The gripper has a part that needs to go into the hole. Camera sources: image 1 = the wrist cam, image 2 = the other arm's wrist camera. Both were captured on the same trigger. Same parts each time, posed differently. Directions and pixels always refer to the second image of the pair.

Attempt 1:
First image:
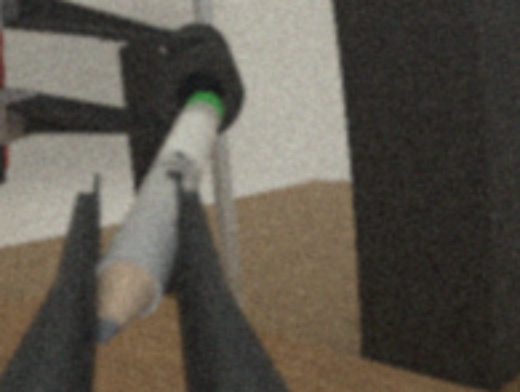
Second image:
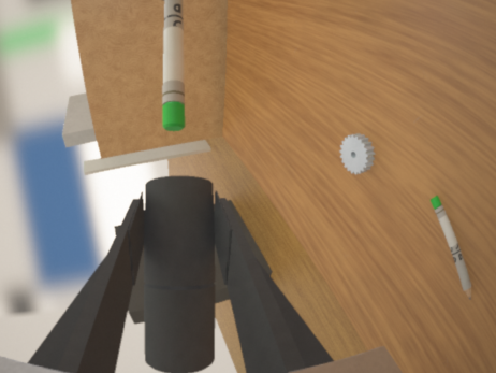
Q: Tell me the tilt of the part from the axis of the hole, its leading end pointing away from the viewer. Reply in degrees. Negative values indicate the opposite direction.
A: 8
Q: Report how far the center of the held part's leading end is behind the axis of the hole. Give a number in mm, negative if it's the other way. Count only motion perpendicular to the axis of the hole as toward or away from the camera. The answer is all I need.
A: 0.6
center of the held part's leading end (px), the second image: [173, 128]
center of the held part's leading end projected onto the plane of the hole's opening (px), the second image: [173, 184]

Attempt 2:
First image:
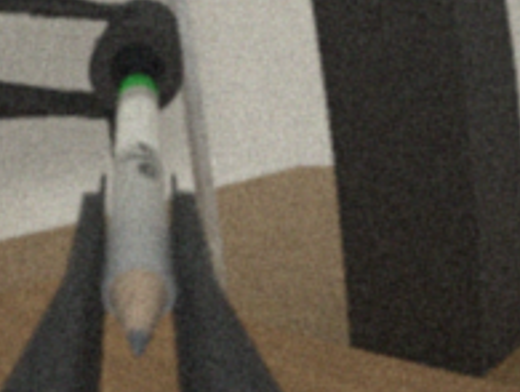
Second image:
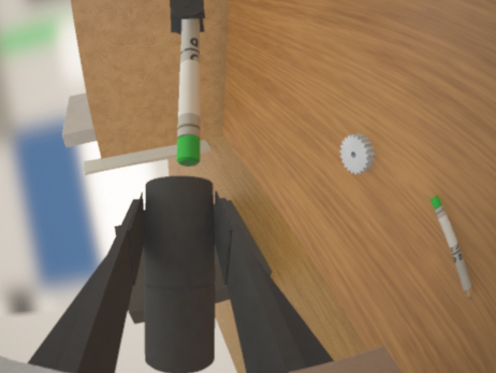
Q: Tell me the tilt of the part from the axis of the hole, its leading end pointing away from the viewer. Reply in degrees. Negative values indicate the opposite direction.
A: -2
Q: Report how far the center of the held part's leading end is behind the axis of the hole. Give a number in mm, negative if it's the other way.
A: 1.0
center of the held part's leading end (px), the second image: [188, 163]
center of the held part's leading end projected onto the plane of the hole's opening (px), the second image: [188, 184]

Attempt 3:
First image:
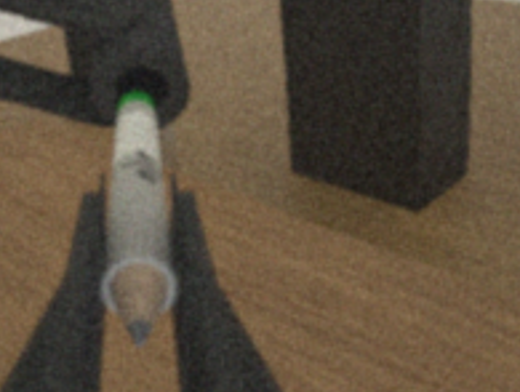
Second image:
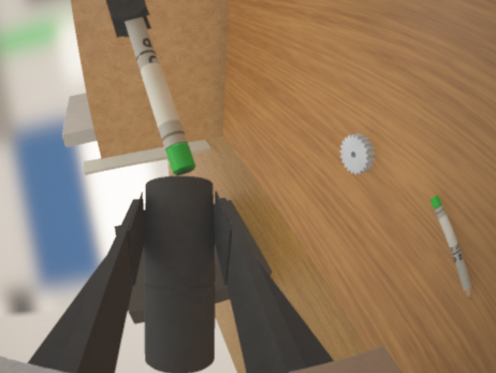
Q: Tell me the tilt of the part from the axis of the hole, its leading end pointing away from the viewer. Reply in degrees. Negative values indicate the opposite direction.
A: 3
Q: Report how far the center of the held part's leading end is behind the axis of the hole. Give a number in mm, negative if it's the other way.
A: -1.6
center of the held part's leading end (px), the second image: [185, 171]
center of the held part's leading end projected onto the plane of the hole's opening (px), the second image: [185, 183]

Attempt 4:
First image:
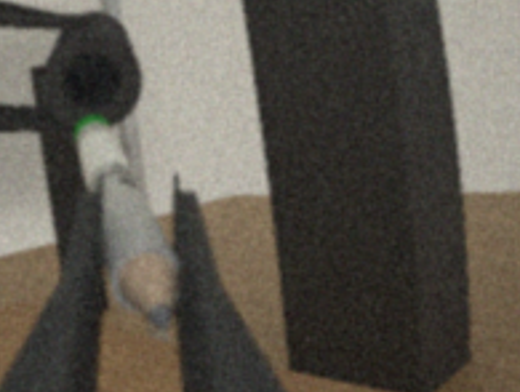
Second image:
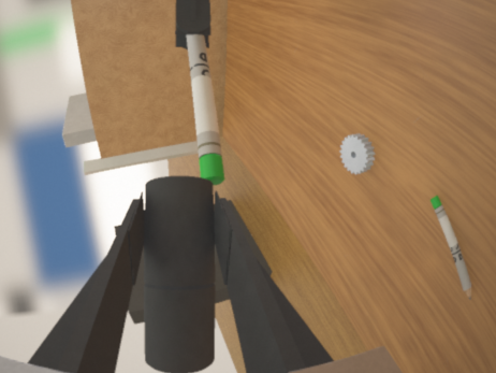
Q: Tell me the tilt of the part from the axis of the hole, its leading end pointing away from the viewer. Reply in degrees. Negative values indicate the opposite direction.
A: -4
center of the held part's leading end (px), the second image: [213, 182]
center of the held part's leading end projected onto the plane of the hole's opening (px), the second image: [213, 184]
